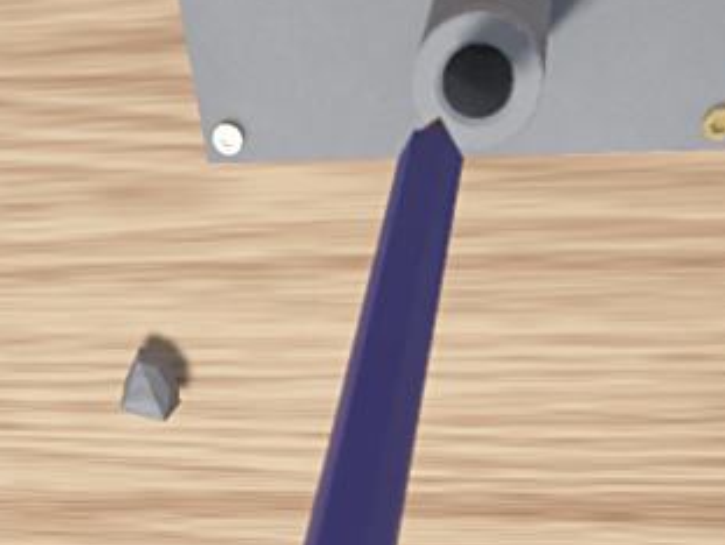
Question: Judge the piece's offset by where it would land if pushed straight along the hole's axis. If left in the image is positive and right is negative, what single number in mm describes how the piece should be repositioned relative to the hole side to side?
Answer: -4.8 mm
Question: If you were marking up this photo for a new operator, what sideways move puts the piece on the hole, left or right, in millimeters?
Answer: Right, 4.8 mm
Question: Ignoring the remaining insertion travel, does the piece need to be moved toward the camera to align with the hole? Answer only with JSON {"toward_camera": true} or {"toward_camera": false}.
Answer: {"toward_camera": true}
